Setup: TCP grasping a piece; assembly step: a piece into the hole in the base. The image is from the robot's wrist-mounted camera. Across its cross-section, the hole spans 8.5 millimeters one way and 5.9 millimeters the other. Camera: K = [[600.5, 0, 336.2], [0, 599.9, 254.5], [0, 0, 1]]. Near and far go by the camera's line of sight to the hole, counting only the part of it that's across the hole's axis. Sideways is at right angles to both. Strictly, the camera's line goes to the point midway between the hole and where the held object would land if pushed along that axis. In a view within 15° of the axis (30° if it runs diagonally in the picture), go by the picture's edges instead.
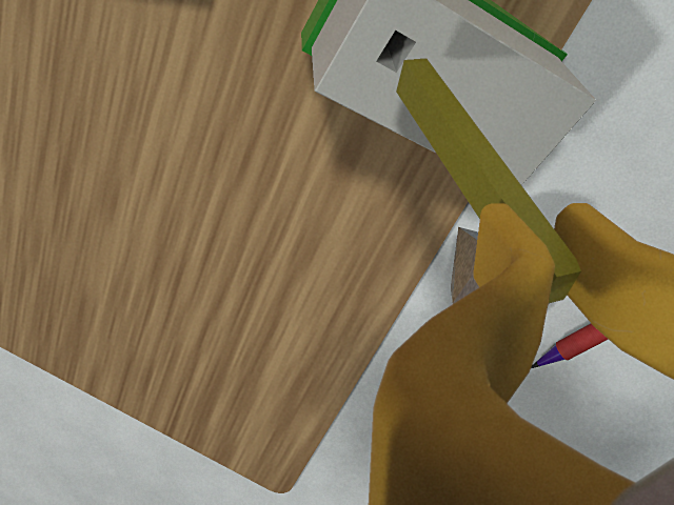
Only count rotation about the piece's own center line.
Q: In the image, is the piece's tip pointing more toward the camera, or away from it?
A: Away
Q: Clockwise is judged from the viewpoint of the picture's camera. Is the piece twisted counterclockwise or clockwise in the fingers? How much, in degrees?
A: Clockwise, 6°
